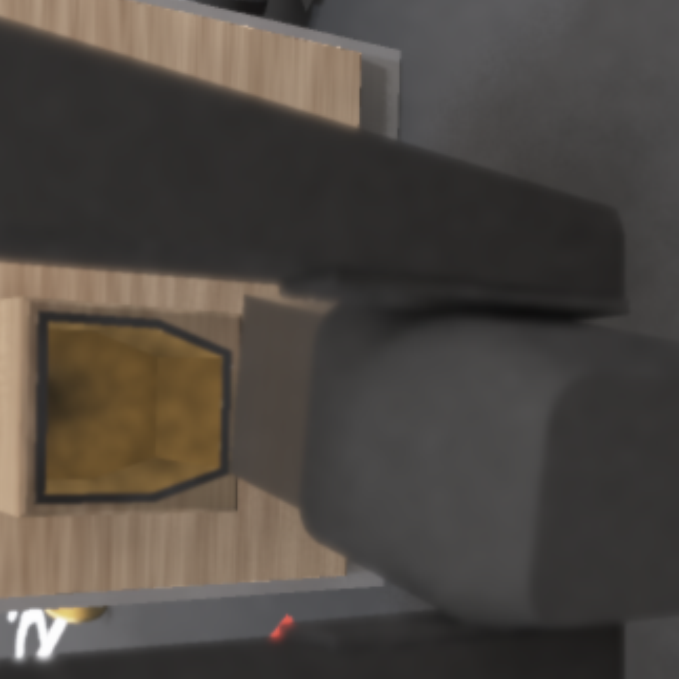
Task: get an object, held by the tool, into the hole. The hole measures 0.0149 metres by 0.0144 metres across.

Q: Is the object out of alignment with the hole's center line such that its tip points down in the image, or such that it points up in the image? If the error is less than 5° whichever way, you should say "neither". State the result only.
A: up

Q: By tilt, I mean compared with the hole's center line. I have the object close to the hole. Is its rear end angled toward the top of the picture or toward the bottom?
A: Bottom

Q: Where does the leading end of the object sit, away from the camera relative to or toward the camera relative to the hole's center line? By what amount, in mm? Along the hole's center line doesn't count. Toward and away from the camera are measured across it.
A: away, 7.2 mm

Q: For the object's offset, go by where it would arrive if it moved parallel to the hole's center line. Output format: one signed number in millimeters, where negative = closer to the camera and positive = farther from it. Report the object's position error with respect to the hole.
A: 7.2

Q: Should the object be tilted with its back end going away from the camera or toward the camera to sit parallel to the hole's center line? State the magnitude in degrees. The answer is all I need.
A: 0°

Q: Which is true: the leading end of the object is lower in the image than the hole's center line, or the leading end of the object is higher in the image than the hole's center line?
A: higher

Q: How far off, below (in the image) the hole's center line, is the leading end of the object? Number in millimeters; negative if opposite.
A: -2.9

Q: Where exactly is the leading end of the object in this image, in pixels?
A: (321, 387)

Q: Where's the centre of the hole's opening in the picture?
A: (137, 410)

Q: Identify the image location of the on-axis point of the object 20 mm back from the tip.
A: (456, 434)

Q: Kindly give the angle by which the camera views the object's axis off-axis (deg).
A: 28°

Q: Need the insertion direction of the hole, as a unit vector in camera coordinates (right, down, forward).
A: [-0.65, -0.06, 0.76]

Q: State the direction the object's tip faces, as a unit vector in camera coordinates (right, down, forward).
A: [-0.64, -0.20, 0.74]

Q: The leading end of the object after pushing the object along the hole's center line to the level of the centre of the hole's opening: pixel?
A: (219, 383)

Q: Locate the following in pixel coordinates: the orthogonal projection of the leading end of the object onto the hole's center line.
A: (231, 419)

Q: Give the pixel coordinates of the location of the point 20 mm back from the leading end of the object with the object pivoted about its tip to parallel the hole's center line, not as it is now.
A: (458, 393)
